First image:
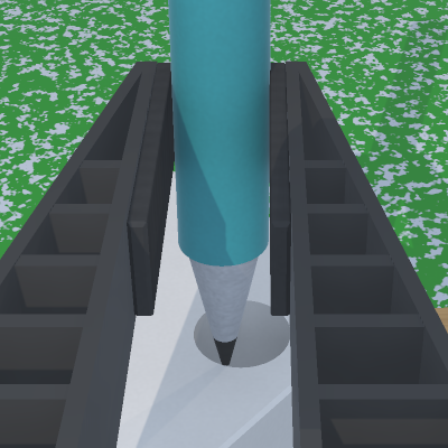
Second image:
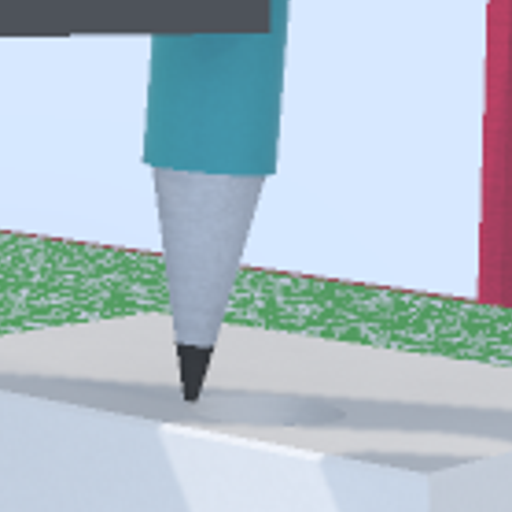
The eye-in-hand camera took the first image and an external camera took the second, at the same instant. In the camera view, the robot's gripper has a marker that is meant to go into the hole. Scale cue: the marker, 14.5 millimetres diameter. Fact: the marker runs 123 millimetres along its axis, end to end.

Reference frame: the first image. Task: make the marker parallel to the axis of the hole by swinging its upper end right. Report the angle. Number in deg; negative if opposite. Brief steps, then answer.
Lower end at [225, 362]
50 mm back along its center line: [221, 104]
If it were straight, that would be at [219, 112]
The difference has a component of 2.3 px right
At about 6.75 px/mm, that's 2.3 / 6.75 = 0.3 mm
Its upper end leans asin(0.3 / 50) = 0° that way
Final answer: 0
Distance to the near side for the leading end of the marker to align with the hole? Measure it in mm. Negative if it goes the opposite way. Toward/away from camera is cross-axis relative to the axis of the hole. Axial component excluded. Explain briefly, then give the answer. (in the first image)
The first image: lower end at [225, 362], hole at [242, 332]
The second image: lower end at [190, 400], hole at [264, 409]
Let g be the gap along the axis, d the offset away from the first image's camera, and s the offset to the right in the first image
s ≈ -3.0 mm
In the first image it looks -5.0 mm out along the axis: 0.74 g + 0.68 d + 0.01 s = -5.0
In the second image it looks -8.0 mm across the axis (right is positive): 0.99 d + 0.16 s = -8.0
Solving: g = 0.3 mm, d = -7.6 mm
Final answer: -7.6
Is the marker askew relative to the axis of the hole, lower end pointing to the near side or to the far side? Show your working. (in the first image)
Lower end at [225, 362]
50 mm back along its center line: [221, 104]
If it were straight, that would be at [219, 112]
The difference has a component of 8.2 px to the far side
At about 3.42 px/mm, that's 8.2 / 3.42 = 2.4 mm
Its upper end leans asin(2.4 / 50) = 3° that way, so its lower end points to the near side
Final answer: Near side
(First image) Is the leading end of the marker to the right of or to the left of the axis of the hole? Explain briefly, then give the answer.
Lower end at [225, 362], hole at [242, 332]
Gap along the axis ≈ 0.2 mm
Pushed straight in, it lands at [225, 363]
Its miss has a component of 17.2 px left
Scale that way ≈ 5.72 px/mm
Offset = 17.2 / 5.72 = 3.0 mm
Final answer: Left
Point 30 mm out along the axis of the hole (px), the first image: [240, 194]
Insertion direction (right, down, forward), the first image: [0.00, 0.86, 0.51]
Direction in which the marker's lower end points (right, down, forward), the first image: [0.00, 0.88, 0.47]
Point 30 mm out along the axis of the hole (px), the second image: [272, 133]
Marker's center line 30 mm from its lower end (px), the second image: [211, 128]
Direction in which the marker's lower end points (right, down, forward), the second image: [-0.07, 1.00, 0.06]
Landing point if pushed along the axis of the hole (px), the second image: [190, 402]
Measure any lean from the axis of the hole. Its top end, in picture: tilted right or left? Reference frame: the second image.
right
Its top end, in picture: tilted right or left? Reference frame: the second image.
right
